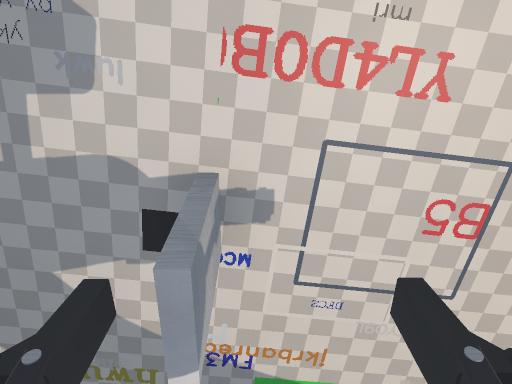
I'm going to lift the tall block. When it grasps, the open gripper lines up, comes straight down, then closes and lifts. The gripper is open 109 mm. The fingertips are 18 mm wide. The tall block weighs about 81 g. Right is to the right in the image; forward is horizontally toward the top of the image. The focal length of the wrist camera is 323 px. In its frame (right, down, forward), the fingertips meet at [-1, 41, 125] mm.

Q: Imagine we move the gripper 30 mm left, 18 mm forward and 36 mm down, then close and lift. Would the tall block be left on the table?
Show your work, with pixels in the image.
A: Open fingertips: [72, 214] and [305, 213]
Their height above the table: 68 mm
Way in: clear.
The fingers overlap it by 37 mm from their tips.
Width at the pads: 14 mm
Once gripped, the pads press on it head-on.
Weight: about 81 g
Center of mass: [198, 257], 30 mm horizontally from the middle of where it's gripped
The pads can hold that.
Answer: No

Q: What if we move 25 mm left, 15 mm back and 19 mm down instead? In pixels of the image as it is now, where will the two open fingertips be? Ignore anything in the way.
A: [80, 295] and [317, 294]

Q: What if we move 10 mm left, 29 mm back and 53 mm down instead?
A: [141, 274] and [330, 273]

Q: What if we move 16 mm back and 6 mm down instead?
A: [124, 317] and [381, 316]

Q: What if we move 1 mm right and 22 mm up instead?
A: [89, 344] and [423, 342]
